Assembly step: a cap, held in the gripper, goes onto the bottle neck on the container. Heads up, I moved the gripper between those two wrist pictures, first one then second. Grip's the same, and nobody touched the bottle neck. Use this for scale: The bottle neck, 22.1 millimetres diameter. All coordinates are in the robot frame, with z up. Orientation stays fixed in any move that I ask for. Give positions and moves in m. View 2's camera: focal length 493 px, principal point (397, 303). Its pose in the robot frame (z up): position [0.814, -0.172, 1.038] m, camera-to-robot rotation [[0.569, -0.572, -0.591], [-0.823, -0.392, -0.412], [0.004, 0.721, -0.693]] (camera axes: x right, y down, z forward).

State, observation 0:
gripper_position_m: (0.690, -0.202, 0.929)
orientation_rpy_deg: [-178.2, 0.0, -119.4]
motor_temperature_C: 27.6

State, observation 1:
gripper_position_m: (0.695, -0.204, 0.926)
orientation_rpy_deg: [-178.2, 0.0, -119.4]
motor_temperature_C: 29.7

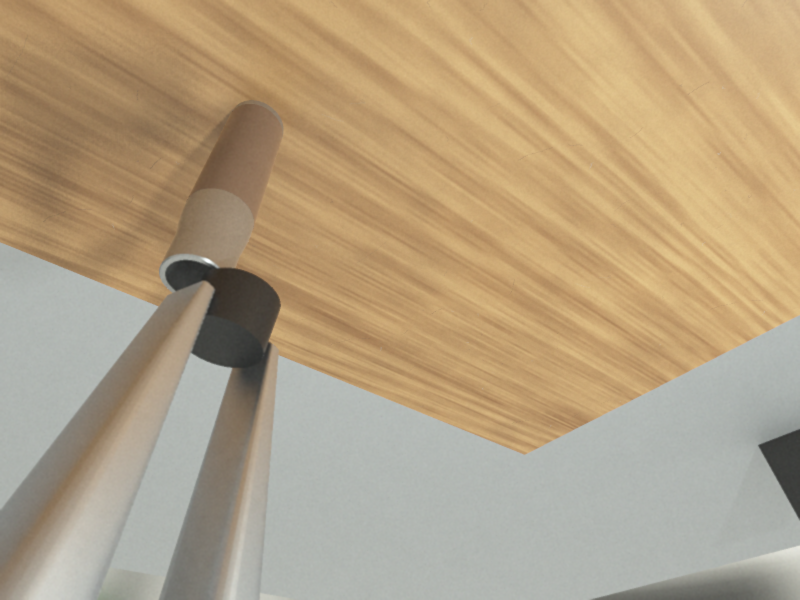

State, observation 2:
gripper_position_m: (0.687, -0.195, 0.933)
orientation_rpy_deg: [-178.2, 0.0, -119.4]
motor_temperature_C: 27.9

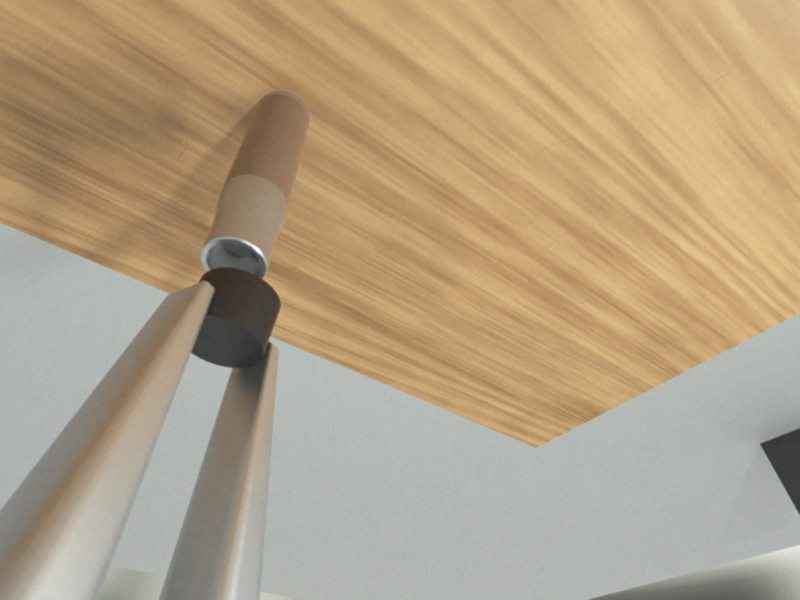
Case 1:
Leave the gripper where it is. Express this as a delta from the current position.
(0.000, 0.000, 0.000)
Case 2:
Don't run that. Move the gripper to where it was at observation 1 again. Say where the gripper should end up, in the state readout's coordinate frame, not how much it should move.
(0.695, -0.204, 0.926)
